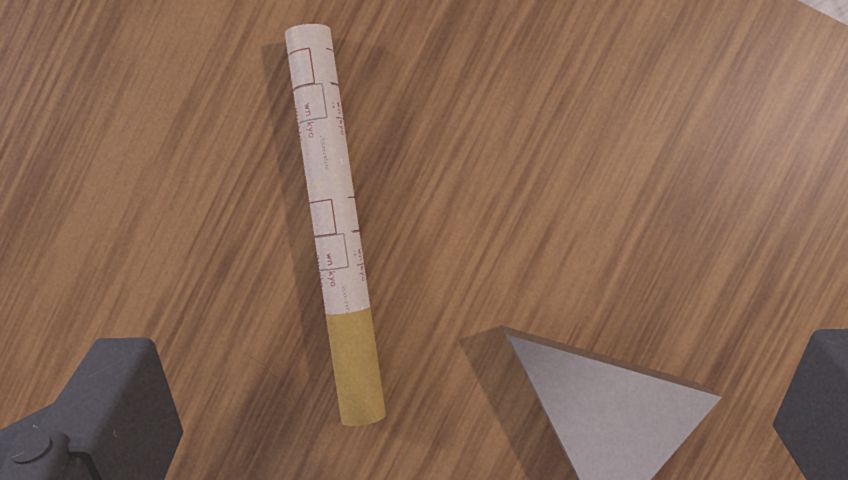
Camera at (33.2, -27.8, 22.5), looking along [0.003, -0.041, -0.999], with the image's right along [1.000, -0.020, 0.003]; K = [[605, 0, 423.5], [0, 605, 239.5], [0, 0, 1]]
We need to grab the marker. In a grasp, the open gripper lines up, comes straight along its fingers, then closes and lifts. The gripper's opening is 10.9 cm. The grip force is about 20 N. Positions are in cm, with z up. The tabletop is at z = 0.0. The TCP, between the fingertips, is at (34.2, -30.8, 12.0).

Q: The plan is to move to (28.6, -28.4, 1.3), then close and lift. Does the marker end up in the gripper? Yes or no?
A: Yes

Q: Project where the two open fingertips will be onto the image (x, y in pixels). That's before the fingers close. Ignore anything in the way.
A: (134, 237) and (444, 233)

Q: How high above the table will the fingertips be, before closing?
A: 1.3 cm
